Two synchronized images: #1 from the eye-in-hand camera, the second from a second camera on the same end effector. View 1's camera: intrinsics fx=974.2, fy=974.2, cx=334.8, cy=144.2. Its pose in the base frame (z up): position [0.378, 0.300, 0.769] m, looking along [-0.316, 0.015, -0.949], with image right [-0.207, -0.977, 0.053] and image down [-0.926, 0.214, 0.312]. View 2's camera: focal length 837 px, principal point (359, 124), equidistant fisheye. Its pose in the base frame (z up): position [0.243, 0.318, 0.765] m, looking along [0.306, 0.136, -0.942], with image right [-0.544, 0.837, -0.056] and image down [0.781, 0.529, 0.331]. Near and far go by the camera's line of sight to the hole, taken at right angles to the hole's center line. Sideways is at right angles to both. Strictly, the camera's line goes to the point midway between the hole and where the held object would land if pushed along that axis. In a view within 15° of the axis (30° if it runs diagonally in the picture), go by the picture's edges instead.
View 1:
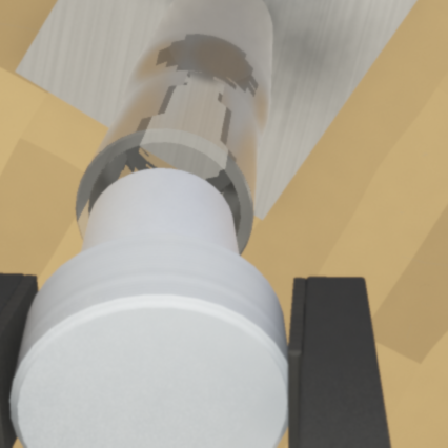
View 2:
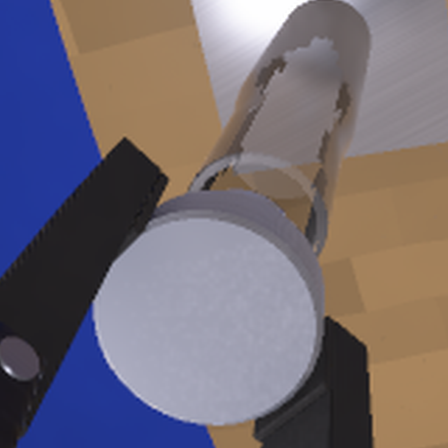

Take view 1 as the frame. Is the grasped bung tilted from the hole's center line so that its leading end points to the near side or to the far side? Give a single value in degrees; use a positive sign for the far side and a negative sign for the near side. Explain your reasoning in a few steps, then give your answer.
Leading end at (161, 230)
30 mm back along its center line: (157, 357)
If it were straight, that would be at (134, 322)
The difference has a component of 30.9 px to the far side
At about 6.83 px/mm, that's 30.9 / 6.83 = 4.5 mm
Its back end leans asin(4.5 / 30) = 9° that way, so its leading end points to the near side
Final answer: -9
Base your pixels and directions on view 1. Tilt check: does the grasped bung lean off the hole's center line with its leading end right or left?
left
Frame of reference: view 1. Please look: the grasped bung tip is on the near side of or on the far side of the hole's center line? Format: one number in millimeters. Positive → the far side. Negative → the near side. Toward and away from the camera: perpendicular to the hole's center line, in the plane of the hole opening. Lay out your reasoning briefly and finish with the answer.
View 1: leading end at (161, 230), hole at (164, 213)
View 2: leading end at (237, 246), hole at (254, 221)
Let g be the gap along the axis, d the offset away from view 1's camera, and s the offset to the right in view 1
s ≈ 0.3 mm
In view 1 it looks 2.6 mm out along the axis: 0.39 g + 0.92 d = 2.6
In view 2 it looks 5.6 mm out along the axis: 0.47 g - 0.66 d - 0.58 s = 5.6
Solving: g = 10.2 mm, d = -1.5 mm
Final answer: -1.5
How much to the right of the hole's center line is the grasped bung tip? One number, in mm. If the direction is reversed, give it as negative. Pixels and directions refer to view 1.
0.3
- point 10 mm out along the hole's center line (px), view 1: (157, 237)
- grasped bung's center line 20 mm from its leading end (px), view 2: (223, 280)
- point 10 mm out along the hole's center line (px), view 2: (245, 244)
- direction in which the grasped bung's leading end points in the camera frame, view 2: [-0.02, -0.15, 0.99]
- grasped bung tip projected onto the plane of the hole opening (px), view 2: (247, 223)
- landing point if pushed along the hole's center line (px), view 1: (168, 206)
